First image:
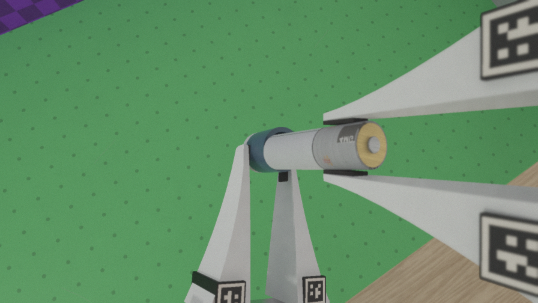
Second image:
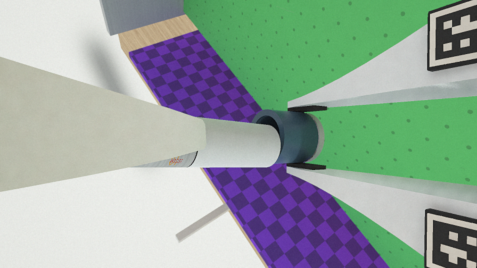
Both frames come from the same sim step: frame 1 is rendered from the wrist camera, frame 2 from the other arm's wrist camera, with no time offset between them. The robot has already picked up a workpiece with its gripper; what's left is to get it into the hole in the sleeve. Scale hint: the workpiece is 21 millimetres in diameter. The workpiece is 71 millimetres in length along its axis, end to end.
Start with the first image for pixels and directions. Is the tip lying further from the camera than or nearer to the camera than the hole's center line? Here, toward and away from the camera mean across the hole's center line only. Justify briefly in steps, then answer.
The first image: tip at (277, 152), hole at (283, 149)
The second image: tip at (266, 146), hole at (265, 136)
Let g be the gap along the axis, d the offset away from the first image's camera, and s the offset downward in the first image
s ≈ 1.3 mm
In the first image it looks -3.4 mm out along the axis: 0.56 g + 0.83 d = -3.4
In the second image it looks -0.5 mm out along the axis: 0.76 g + 0.17 d - 0.62 s = -0.5
Solving: g = 1.6 mm, d = -5.1 mm
Answer: nearer
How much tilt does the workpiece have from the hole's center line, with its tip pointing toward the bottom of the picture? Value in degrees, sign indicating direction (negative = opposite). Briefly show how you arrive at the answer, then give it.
Tip at (277, 152)
50 mm back along its center line: (338, 147)
If it were straight, that would be at (334, 144)
The difference has a component of 3.7 px toward the bottom of the picture
At about 2.11 px/mm, that's 3.7 / 2.11 = 1.8 mm
Its back end leans asin(1.8 / 50) = 2° that way, so its tip points toward the top of the picture
Answer: -2
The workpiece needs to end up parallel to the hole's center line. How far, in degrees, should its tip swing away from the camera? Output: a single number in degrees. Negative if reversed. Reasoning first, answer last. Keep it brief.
If it were straight, the workpiece would be seen about 33° from end-on
It's seen about 35° from end-on
Its back end leans 35 - 33 = 2° further from the camera, so its tip points nearer to the camera
Answer: 2
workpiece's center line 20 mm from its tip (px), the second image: (233, 144)
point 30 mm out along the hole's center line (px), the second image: (213, 135)
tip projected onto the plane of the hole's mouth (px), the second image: (268, 146)
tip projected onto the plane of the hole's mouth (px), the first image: (276, 152)
